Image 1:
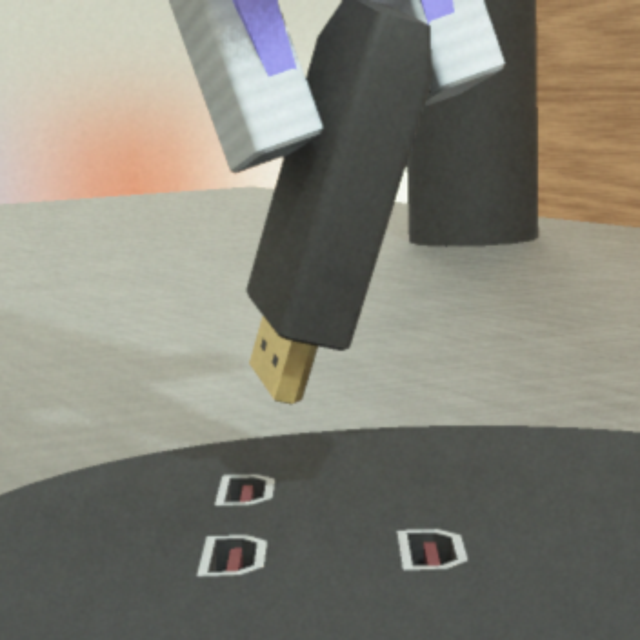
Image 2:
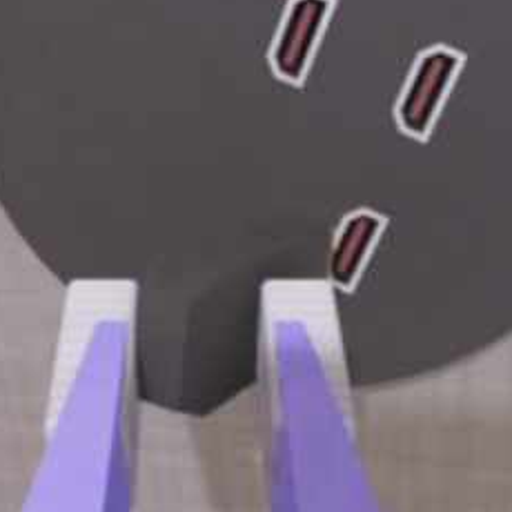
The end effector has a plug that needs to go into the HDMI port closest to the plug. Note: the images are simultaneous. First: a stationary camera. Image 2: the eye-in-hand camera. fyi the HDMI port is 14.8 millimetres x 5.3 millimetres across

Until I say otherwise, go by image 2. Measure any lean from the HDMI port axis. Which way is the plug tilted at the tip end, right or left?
Right

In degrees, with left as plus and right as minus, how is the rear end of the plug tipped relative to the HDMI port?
+17°

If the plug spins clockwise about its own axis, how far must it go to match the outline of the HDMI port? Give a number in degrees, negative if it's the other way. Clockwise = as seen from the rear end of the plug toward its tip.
17

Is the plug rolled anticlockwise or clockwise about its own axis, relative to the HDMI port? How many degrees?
17° anticlockwise

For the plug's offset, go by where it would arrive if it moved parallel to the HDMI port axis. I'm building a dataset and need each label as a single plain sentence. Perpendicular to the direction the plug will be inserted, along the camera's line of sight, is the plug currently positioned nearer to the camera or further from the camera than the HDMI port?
It is positioned nearer to the camera.

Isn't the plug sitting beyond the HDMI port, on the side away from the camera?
No

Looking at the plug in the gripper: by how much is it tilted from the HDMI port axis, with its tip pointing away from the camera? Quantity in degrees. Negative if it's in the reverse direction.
9

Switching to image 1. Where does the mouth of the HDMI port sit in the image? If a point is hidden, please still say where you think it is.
(246, 489)

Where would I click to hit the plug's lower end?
(276, 385)

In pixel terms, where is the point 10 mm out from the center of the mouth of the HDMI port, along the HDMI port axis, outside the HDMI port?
(242, 417)

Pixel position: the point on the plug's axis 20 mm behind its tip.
(319, 241)

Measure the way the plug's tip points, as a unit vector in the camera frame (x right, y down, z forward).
[-0.26, 0.89, 0.37]

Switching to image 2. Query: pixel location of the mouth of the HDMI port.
(351, 248)

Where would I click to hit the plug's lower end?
(318, 266)

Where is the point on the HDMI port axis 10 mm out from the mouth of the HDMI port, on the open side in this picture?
(344, 272)

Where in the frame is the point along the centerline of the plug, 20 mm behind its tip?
(266, 293)

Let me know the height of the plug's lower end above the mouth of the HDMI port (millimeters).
14.3

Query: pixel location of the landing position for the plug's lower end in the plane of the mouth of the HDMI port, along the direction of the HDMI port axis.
(330, 232)

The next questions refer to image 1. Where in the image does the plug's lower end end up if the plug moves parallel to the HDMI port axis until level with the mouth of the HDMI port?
(280, 490)
